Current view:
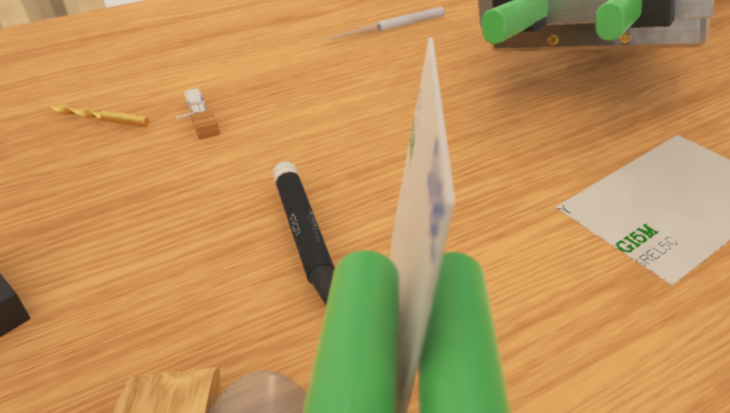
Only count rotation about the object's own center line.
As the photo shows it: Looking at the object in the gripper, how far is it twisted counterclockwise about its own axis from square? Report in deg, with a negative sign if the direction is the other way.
-9.2
